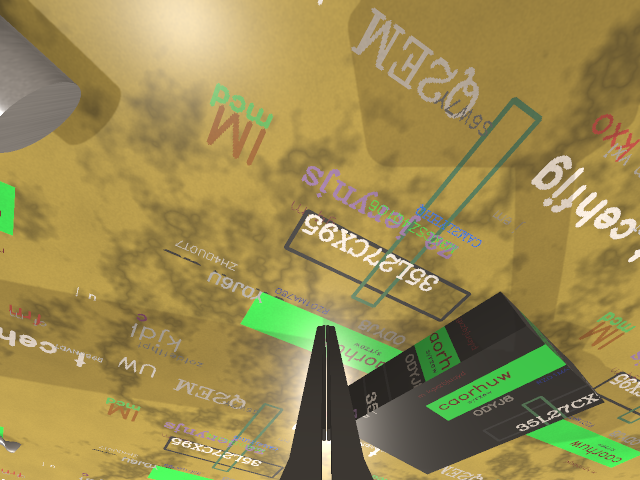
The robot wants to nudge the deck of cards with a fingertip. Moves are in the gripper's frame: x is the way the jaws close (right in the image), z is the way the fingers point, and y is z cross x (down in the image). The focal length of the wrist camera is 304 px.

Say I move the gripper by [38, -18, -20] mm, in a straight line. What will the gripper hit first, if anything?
Nothing

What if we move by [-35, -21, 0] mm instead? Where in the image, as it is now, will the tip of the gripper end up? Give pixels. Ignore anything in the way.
[227, 288]

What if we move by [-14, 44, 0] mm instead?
[296, 398]

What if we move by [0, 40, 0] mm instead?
[326, 392]

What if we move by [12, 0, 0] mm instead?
[356, 330]
